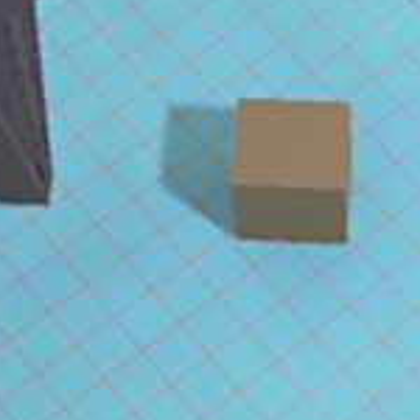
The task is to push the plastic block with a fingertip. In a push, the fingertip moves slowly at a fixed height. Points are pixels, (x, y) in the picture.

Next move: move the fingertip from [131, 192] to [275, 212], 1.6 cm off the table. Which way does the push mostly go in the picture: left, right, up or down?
right

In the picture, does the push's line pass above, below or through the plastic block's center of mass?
Below it

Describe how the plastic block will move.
It slides, and turns counterclockwise by about 25° (seen from above).
